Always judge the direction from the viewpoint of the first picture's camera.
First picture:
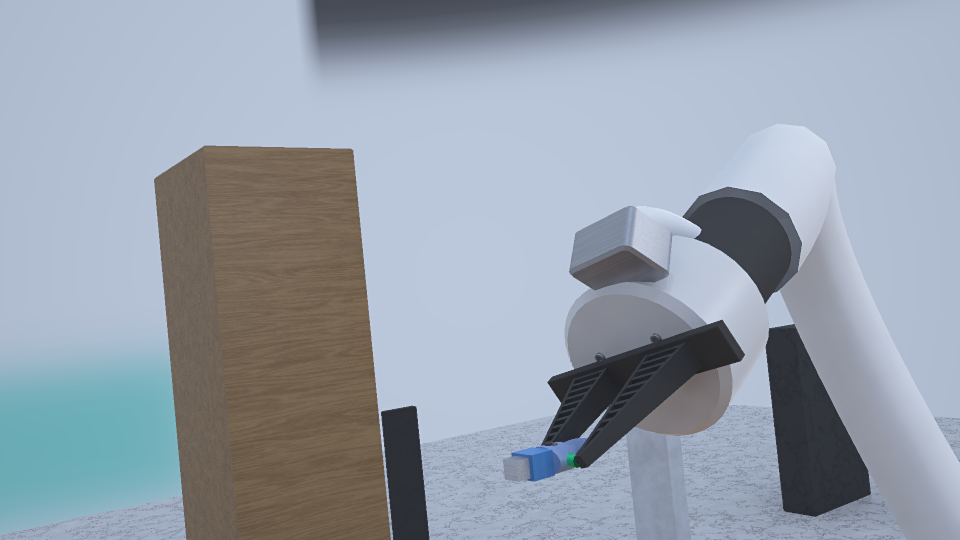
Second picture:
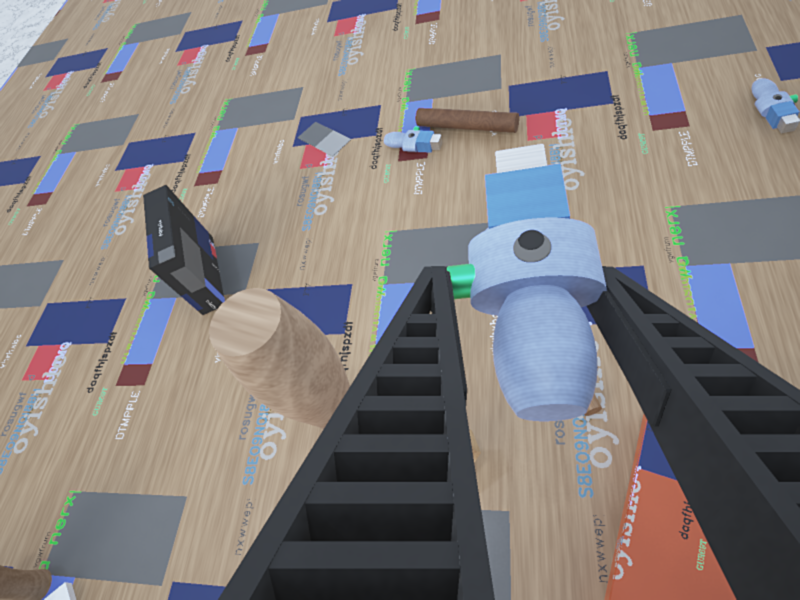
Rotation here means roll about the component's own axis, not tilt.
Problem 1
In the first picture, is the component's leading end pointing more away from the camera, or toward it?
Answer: toward
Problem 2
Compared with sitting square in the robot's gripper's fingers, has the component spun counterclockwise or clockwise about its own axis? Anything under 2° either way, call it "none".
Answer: clockwise
